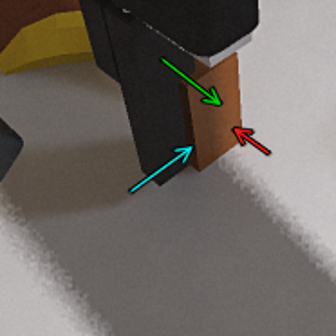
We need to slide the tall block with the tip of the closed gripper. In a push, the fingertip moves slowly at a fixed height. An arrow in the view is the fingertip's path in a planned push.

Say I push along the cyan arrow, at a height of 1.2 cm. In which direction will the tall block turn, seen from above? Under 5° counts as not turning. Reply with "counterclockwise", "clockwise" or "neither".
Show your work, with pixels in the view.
The push goes from (131, 191) to (190, 148).
In the view, it goes mostly right.
The center of mass is at (207, 108). Projected to the push's height, it's at (210, 134).
The push's line passes through the center of mass.
Pushing right, through the center of mass, slides it with almost no turn.
Answer: neither
